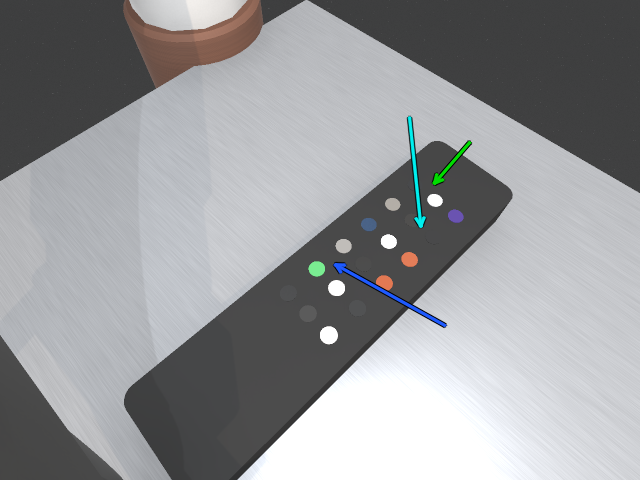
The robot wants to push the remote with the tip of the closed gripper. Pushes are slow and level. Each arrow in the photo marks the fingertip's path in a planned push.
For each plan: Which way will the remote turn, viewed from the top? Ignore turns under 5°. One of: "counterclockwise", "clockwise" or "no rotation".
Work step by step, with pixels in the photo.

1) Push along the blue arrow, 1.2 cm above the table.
Center of mass: (342, 290)
Path: (444, 325) to (335, 264)
Looking along the push, its line passes 0.8 cm right of the center of mass.
Pushing on the right turns it counterclockwise.
Answer: counterclockwise
